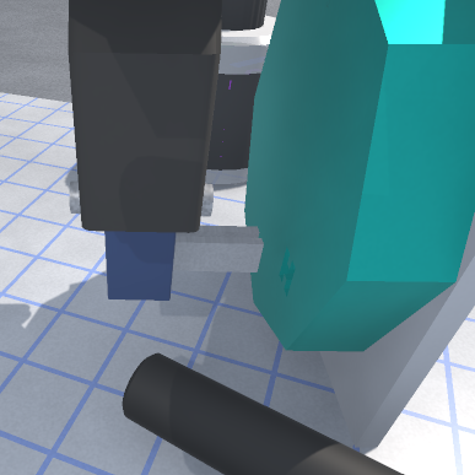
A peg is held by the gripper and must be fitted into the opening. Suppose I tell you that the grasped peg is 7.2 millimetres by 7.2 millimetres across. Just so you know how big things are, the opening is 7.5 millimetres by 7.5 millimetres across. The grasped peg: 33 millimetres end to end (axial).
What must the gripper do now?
Turn the peg 2° clockwise, as seen from its tail end. Move the peg 4.6 mm down in the image and 5.5 mm closer to the camera. Then push it straight in.
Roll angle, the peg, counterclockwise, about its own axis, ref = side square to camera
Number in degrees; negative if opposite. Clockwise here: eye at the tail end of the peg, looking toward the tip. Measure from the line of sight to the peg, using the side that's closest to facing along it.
-33
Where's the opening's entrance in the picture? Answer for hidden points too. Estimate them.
(286, 271)
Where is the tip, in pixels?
(257, 249)
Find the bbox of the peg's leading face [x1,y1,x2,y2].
[251, 228, 263, 270]
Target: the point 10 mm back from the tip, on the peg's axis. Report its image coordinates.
(211, 248)
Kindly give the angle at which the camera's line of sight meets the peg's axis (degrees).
76
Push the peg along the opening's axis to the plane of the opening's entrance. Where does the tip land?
(280, 249)
